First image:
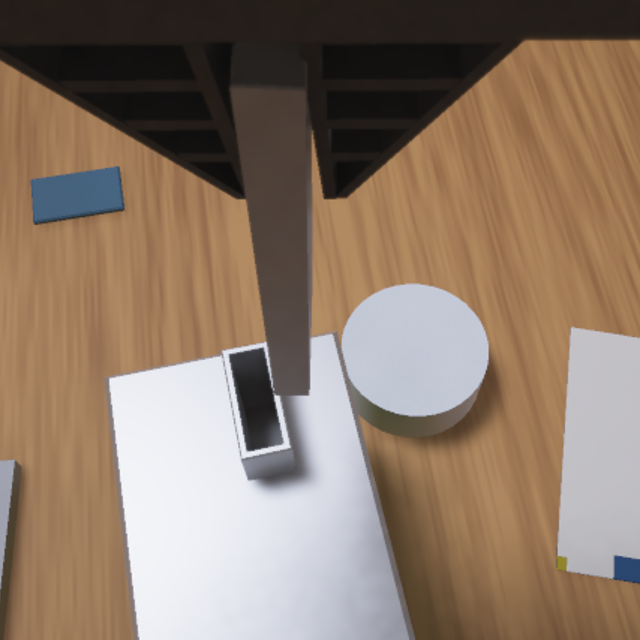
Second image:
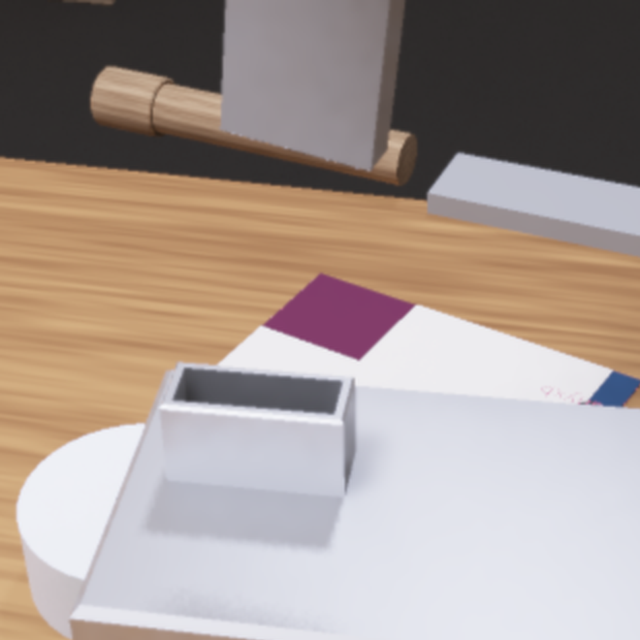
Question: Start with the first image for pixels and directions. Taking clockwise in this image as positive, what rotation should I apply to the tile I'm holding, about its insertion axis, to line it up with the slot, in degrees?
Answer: -13°
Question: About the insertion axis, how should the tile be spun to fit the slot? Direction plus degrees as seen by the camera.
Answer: CCW 13°
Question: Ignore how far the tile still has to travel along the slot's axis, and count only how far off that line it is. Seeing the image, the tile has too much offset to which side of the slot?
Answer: The right
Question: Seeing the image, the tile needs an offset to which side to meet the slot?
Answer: The left
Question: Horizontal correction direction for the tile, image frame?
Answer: left
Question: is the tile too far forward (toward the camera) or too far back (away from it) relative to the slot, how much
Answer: too far forward, 5.8 mm
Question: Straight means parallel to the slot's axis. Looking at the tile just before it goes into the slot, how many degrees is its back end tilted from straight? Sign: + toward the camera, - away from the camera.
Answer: +6°
